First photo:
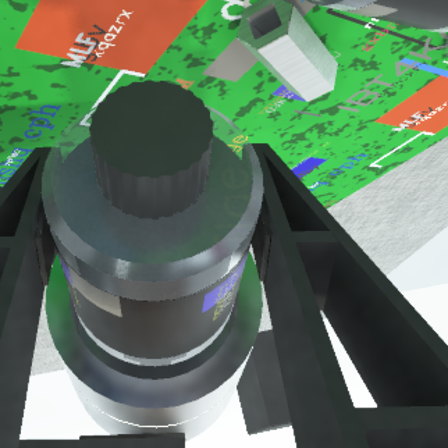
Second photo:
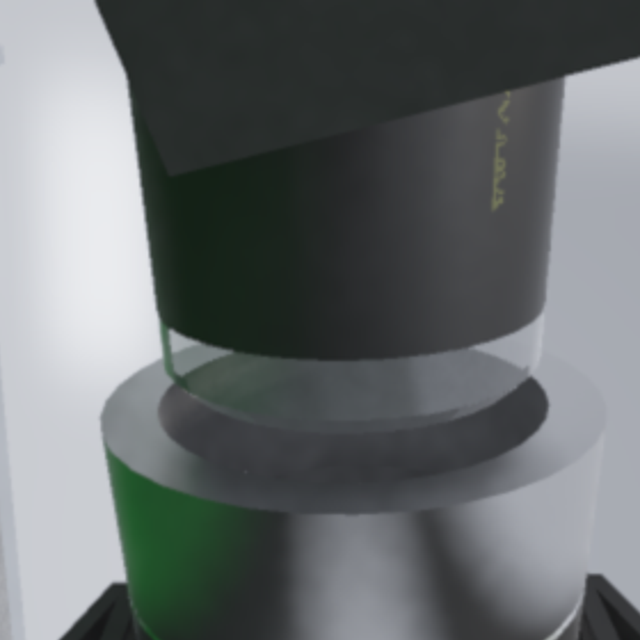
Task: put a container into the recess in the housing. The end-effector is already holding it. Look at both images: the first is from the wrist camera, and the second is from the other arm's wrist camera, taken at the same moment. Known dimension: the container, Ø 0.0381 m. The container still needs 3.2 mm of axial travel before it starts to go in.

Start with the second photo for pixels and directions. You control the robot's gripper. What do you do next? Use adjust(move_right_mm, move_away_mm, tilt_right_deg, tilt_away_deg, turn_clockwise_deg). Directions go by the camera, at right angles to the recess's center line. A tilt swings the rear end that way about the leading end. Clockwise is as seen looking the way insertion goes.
adjust(0.1, 0.0, 0, 0, 0)

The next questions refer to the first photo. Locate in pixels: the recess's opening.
[153, 289]

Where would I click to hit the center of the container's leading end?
[153, 283]

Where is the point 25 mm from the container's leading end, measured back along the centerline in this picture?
[153, 234]

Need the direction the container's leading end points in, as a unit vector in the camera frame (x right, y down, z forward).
[0.01, 0.63, 0.77]

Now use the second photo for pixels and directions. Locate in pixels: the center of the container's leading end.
[351, 366]

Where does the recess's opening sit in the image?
[353, 395]

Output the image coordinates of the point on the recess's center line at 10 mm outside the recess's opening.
[351, 301]

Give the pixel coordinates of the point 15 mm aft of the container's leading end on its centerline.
[349, 215]

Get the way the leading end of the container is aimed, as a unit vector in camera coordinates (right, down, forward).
[0.02, 0.86, 0.51]

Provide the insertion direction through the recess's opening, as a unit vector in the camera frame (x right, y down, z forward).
[0.02, 0.86, 0.51]

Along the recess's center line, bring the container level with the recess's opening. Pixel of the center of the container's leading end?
[352, 395]

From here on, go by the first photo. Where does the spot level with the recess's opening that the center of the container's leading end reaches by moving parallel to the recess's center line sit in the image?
[153, 288]

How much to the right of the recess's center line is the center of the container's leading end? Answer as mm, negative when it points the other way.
0.0
